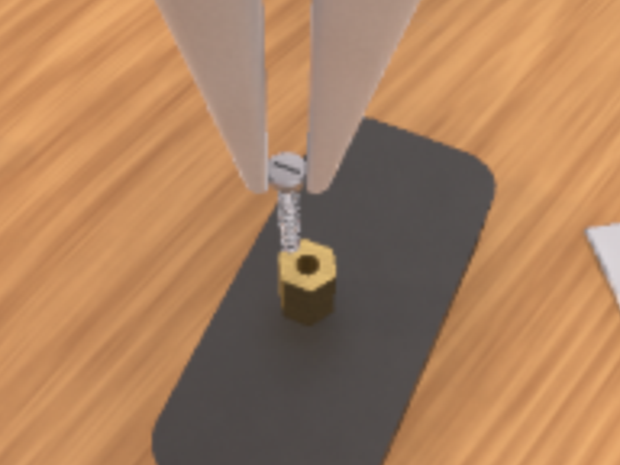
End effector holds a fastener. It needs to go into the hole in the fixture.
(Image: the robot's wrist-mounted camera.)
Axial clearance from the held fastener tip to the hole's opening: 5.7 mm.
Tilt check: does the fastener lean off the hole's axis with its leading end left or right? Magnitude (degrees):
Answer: 1° right
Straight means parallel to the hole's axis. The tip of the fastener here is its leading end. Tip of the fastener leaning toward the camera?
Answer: No
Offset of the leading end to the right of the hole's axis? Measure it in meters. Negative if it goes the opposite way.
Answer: -0.003
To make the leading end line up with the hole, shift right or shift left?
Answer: Right
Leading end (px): (290, 245)
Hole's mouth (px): (307, 264)
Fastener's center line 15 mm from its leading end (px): (288, 195)
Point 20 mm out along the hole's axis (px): (309, 190)
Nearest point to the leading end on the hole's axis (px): (308, 245)
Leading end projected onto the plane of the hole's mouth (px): (290, 264)
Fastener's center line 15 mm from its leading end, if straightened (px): (290, 187)
